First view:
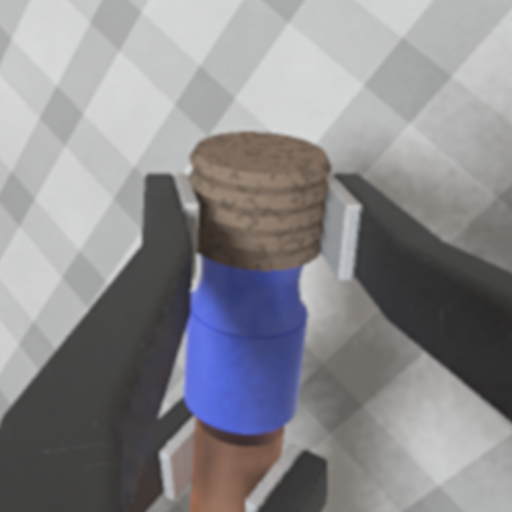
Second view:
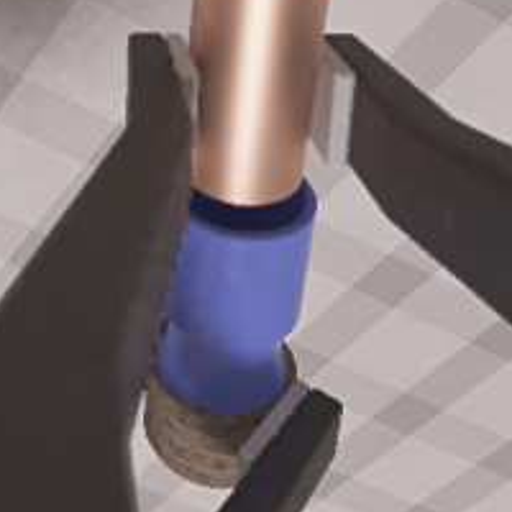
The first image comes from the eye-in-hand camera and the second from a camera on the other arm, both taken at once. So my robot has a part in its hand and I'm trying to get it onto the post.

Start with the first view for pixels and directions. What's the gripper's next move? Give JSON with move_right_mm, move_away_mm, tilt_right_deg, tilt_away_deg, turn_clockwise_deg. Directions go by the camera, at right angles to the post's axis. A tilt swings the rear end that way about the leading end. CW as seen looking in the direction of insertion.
{"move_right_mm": 0.3, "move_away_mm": -0.2, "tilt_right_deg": 0, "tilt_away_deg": 0, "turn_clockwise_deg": 0}
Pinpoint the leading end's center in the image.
(239, 397)
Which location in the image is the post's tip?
(239, 416)
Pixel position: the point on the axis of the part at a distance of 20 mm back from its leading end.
(247, 298)
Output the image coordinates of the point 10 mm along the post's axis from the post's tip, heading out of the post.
(243, 369)
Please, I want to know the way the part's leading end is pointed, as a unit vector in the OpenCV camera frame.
[0.01, 0.93, 0.37]
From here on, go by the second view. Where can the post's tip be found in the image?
(240, 166)
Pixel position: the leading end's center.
(240, 190)
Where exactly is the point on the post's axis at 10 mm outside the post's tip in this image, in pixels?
(233, 227)
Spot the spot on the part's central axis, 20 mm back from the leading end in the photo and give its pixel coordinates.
(227, 305)
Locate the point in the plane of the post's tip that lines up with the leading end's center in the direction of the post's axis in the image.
(243, 166)
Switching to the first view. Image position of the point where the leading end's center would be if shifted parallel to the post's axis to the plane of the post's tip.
(238, 415)
